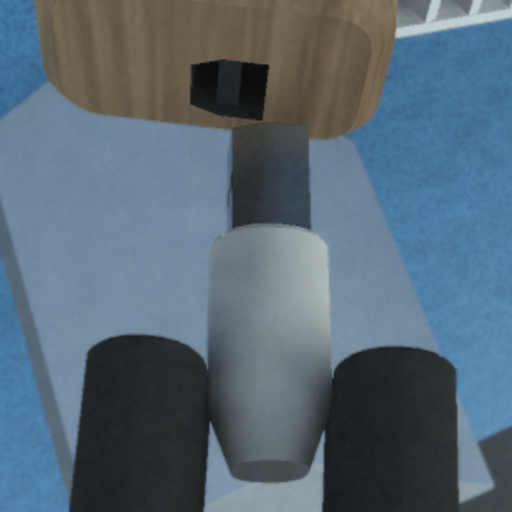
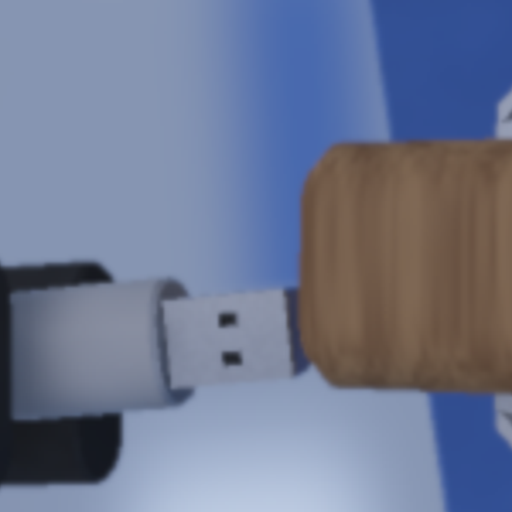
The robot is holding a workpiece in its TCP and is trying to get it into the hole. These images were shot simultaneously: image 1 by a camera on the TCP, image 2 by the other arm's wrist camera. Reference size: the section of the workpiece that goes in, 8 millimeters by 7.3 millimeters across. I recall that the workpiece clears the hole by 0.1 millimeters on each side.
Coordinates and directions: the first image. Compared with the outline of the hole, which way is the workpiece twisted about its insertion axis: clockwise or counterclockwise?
It's twisted clockwise.
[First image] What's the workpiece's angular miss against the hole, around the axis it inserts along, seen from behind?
2.7 degrees clockwise
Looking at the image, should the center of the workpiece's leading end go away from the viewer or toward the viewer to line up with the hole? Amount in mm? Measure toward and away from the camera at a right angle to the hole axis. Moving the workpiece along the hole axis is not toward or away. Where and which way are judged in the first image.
Toward, 3.4 mm
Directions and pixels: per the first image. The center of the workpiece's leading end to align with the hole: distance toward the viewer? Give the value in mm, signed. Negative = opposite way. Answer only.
3.4
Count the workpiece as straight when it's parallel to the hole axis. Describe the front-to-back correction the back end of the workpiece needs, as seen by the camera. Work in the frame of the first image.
Leaning toward the camera
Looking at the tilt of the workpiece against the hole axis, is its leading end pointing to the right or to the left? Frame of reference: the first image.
Left
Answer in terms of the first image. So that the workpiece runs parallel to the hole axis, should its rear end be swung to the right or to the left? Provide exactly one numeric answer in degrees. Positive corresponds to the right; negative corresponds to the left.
-6.7
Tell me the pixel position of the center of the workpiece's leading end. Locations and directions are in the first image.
(265, 143)
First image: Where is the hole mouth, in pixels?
(228, 89)
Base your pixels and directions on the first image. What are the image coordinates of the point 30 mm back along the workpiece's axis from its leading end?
(269, 429)
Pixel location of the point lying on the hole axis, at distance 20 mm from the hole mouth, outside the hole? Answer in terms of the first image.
(204, 260)
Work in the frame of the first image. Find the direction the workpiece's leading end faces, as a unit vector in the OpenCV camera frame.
[0.00, -0.94, 0.33]
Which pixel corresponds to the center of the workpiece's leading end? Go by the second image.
(301, 330)
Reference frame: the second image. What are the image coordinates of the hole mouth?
(353, 292)
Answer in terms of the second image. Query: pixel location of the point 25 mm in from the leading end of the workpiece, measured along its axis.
(50, 353)
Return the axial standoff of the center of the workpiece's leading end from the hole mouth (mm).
3.4 mm
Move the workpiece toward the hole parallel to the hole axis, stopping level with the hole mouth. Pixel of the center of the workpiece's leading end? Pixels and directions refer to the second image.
(336, 330)
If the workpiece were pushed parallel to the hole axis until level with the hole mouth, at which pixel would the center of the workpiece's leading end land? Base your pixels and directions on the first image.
(268, 117)
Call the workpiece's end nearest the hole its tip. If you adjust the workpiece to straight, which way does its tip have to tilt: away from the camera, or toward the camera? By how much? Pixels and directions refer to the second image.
Toward the camera, 6.4 degrees
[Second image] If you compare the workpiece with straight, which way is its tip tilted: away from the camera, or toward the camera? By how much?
Away from the camera, 6.4 degrees
